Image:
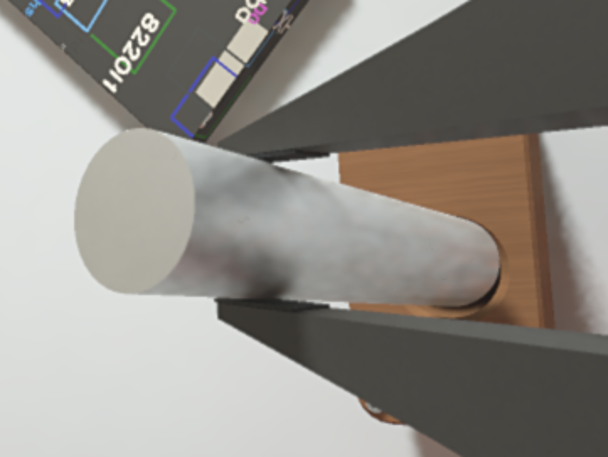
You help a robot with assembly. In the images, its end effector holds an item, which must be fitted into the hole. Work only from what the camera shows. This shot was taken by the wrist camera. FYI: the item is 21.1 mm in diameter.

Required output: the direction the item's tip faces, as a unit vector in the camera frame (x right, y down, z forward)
[0.70, 0.09, 0.71]

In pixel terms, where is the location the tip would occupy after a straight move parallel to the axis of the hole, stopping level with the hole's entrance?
x=458, y=260

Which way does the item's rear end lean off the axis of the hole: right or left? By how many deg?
Left, 10.6°

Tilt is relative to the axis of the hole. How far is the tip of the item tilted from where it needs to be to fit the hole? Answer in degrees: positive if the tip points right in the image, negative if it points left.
+10.6°

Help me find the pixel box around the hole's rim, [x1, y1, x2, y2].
[396, 223, 500, 318]

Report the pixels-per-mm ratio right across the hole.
4.3

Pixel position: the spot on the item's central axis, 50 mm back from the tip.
x=355, y=246

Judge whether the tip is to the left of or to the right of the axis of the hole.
Right

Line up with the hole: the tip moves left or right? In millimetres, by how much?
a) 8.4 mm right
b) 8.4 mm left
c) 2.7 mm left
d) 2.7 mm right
c

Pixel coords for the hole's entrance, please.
x=446, y=270

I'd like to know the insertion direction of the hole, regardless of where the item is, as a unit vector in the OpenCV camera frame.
[0.56, 0.00, 0.83]

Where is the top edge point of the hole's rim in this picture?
x=446, y=223

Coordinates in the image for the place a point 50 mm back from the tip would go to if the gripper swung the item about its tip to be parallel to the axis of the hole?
x=404, y=273

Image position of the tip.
x=451, y=261

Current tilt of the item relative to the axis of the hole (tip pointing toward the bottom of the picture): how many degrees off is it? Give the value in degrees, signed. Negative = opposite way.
5.3

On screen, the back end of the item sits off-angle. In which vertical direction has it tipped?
Up

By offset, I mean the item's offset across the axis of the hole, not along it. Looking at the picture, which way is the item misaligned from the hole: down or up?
Up

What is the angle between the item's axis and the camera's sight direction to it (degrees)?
19.5°

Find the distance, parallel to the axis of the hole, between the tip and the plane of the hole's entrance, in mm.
Hard to tell from nearly end-on: probably 0 to 15 mm. A side view would settle it.

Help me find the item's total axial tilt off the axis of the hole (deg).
11.8°
